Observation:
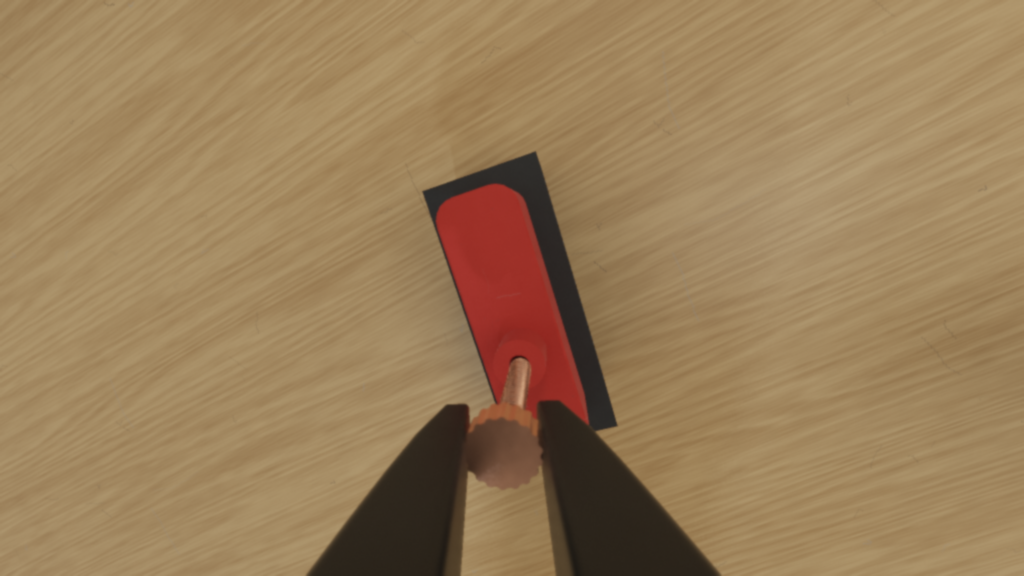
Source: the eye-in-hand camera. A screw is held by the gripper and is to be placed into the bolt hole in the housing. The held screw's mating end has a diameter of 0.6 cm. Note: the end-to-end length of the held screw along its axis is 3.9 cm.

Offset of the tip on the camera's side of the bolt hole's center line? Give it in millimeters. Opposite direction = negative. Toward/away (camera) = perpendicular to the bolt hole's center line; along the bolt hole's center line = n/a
5.3

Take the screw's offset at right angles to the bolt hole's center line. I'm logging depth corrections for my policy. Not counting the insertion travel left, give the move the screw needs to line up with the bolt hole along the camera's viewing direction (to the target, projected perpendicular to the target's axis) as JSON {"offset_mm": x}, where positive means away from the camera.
{"offset_mm": 5.3}

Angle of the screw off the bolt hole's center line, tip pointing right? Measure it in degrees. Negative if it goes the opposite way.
-1
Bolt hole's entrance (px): (519, 365)
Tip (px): (520, 368)
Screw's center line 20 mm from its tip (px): (513, 402)
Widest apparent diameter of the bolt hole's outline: 21 px
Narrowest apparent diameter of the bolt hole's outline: 20 px
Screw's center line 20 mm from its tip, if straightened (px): (512, 401)
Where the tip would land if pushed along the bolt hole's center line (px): (524, 350)
